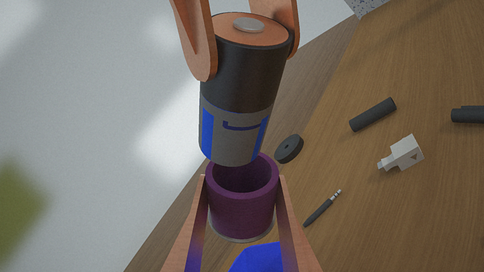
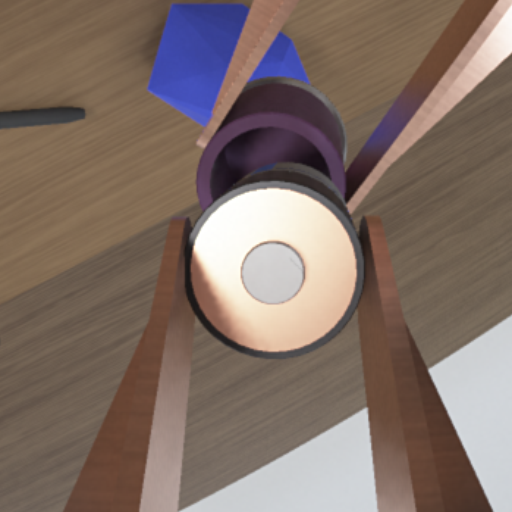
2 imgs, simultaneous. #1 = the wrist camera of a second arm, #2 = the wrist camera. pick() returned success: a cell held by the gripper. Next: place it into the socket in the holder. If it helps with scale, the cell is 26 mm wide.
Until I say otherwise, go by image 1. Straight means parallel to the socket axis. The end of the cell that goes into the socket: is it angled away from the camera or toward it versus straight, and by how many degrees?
Away from the camera, 13°
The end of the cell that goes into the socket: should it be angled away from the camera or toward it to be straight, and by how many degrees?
Toward the camera, 13°
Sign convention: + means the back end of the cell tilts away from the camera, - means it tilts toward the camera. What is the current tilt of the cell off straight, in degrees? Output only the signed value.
-13
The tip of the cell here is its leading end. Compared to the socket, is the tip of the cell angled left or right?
Left.
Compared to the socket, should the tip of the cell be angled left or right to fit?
Right.
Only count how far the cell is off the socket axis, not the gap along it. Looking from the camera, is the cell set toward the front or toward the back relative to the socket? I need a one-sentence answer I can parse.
It is set toward the back.
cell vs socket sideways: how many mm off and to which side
5.0 mm, left
